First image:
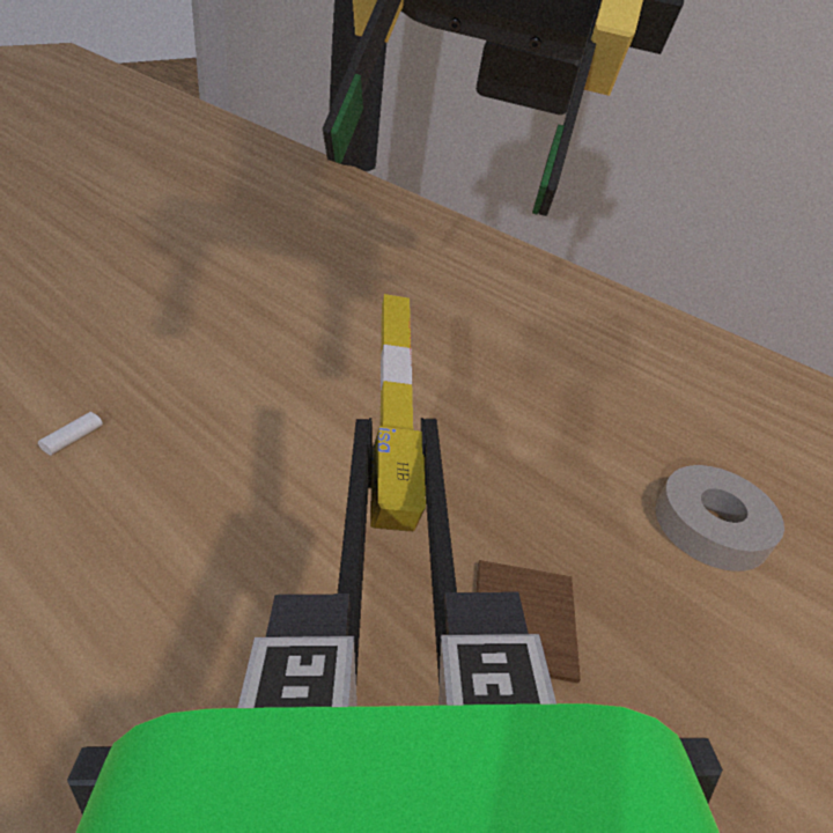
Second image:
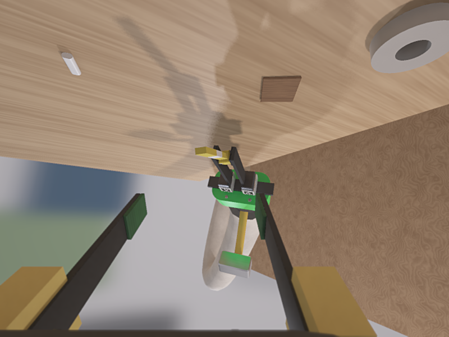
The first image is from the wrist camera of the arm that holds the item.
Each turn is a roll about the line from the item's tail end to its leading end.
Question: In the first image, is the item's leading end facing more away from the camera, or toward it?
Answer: Away
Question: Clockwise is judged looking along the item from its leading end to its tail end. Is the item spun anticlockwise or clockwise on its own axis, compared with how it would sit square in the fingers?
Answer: Anticlockwise
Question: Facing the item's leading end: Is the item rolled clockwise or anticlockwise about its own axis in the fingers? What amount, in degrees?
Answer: 12 degrees anticlockwise
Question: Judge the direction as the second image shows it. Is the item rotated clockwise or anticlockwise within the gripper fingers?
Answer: Anticlockwise
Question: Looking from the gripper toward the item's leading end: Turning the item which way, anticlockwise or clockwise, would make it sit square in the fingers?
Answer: Anticlockwise
